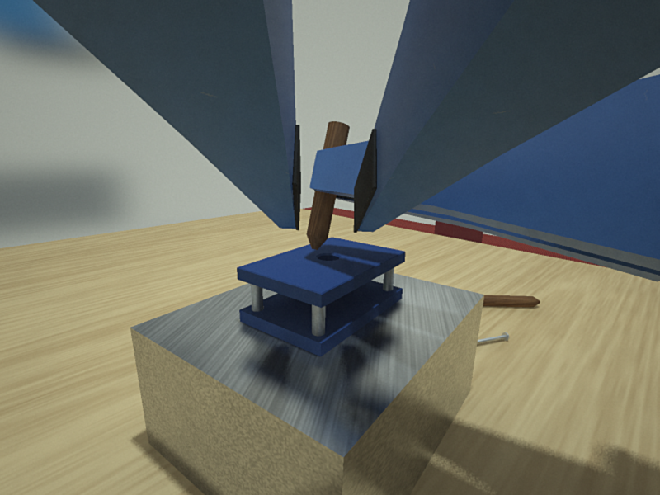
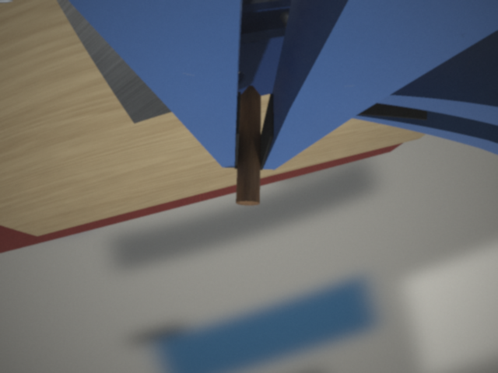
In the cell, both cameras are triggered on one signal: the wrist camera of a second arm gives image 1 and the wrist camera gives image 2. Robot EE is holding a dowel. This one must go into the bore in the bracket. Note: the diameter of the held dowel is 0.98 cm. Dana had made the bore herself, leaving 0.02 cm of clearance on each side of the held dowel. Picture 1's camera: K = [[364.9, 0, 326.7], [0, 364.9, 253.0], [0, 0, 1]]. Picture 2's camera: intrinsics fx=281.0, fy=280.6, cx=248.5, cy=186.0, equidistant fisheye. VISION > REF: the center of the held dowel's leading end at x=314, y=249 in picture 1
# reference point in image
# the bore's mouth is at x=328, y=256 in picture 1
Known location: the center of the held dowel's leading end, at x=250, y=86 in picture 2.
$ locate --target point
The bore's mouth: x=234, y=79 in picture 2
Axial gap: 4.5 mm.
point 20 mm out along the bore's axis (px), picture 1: x=329, y=213
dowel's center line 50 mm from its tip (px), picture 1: x=336, y=138
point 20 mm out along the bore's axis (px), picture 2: x=247, y=114
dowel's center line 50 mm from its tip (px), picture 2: x=248, y=189
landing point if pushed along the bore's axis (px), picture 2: x=248, y=79
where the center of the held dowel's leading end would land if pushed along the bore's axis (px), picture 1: x=314, y=259
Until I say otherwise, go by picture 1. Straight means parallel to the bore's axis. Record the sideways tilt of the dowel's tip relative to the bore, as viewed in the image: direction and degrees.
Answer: Left, 11°
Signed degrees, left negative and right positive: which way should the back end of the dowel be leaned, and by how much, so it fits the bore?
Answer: -11°
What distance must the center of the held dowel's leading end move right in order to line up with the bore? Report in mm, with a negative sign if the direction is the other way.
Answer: 6.3
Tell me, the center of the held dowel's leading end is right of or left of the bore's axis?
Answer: left
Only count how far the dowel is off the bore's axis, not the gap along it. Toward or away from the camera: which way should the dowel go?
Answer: Away from the camera
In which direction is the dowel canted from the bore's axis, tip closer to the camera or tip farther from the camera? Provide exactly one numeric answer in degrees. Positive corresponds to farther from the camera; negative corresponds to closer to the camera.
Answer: -16
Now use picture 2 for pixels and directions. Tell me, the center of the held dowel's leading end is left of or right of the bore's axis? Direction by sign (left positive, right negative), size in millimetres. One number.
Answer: -6.0
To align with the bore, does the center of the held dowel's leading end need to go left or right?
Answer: left
